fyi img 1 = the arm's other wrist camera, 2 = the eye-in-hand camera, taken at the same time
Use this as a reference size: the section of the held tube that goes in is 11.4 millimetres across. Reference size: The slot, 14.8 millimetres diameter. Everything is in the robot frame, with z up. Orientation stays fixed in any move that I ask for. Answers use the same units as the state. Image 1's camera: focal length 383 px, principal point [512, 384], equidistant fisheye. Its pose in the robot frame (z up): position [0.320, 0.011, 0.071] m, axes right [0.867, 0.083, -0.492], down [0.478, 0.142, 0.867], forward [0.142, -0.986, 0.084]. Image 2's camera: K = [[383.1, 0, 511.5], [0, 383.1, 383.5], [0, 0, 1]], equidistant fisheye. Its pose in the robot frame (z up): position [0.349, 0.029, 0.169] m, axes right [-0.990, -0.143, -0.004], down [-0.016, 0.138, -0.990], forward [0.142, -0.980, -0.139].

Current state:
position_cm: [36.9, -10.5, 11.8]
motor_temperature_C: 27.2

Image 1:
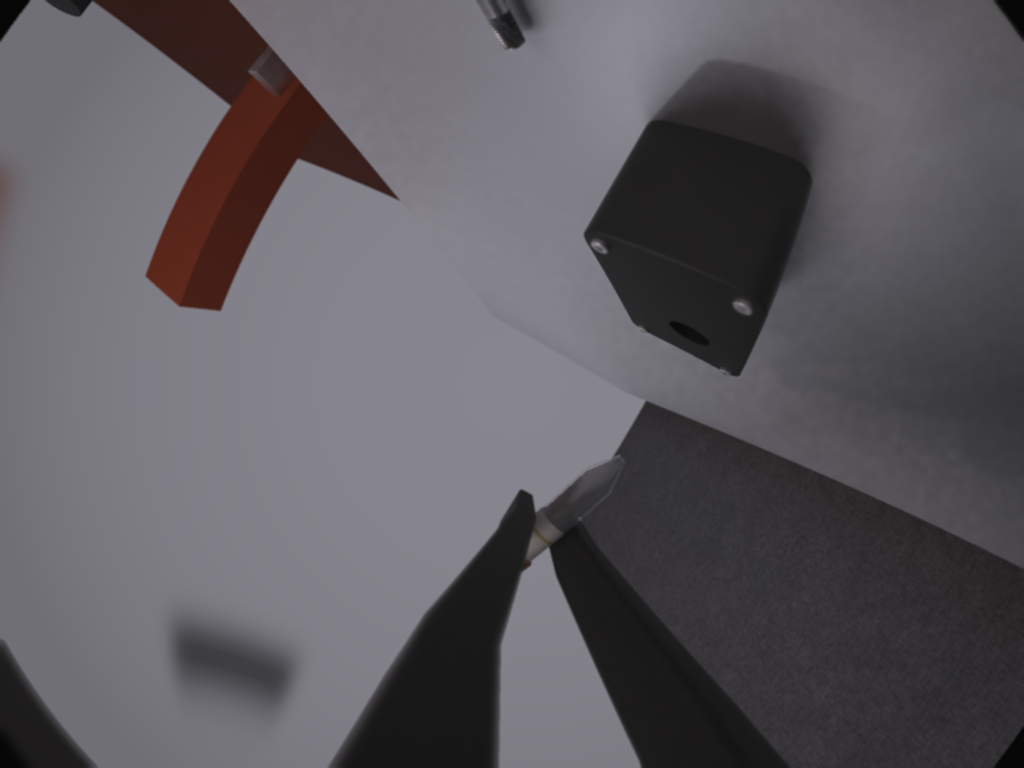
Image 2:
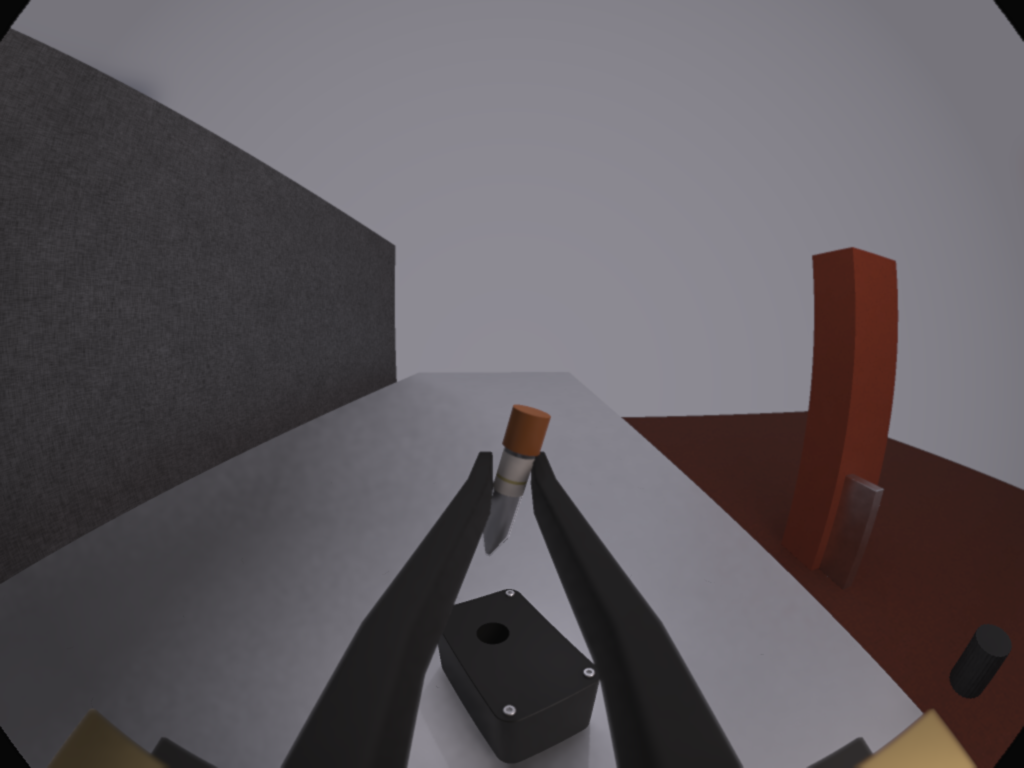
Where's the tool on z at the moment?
11.8 cm
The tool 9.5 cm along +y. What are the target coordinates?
[36.9, -1.0, 11.8]
